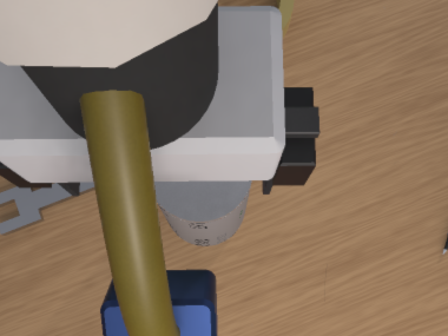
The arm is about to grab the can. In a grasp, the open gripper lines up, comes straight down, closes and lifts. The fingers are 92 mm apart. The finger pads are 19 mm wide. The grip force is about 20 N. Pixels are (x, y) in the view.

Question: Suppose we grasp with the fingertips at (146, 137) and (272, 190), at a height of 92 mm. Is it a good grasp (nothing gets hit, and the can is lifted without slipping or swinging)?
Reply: Yes.
